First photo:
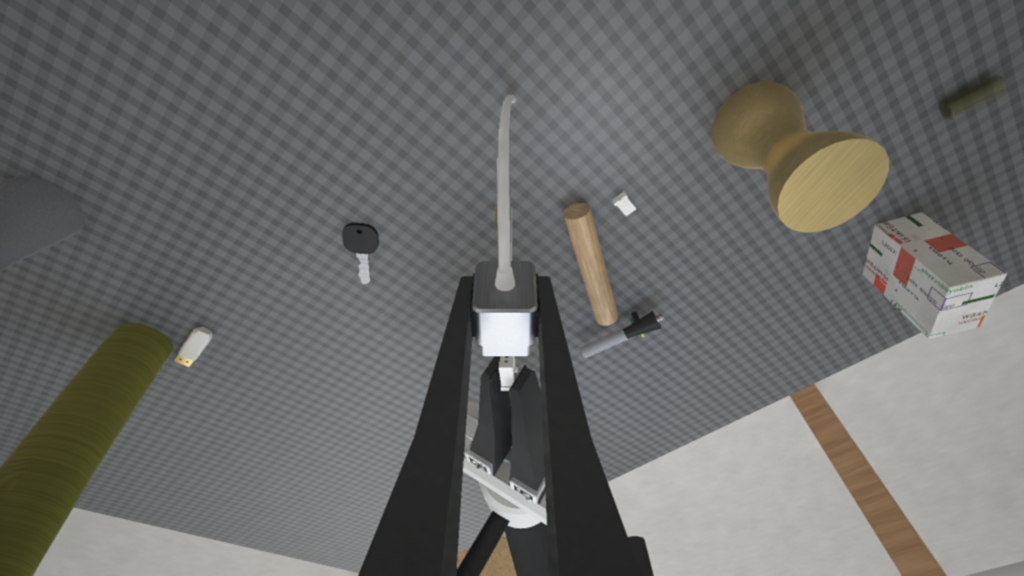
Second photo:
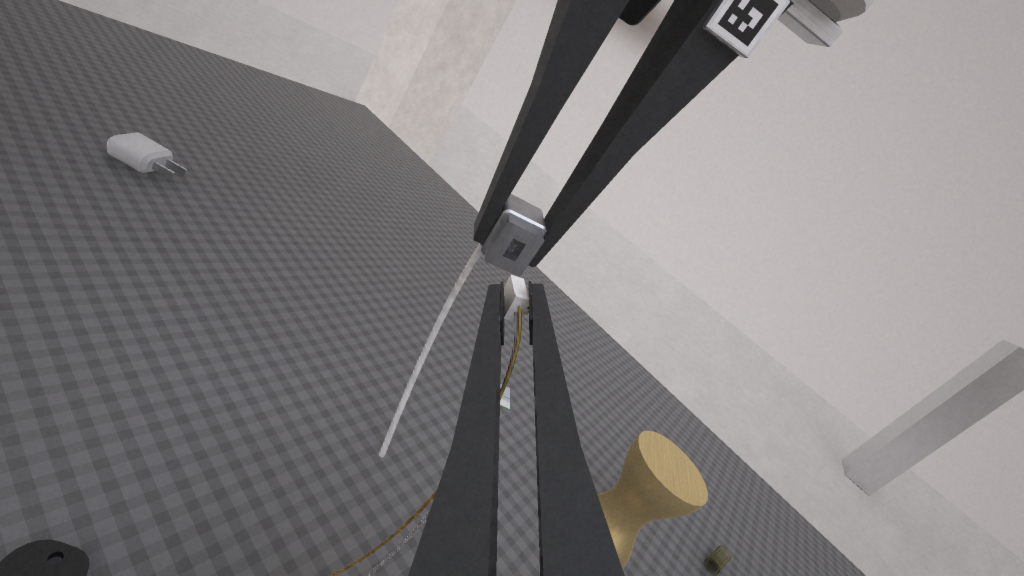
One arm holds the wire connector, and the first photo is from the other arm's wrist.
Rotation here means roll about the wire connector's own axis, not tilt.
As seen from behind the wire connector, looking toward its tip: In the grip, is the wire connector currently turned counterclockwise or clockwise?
clockwise
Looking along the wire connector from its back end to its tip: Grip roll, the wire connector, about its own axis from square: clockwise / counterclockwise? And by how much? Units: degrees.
27 degrees clockwise
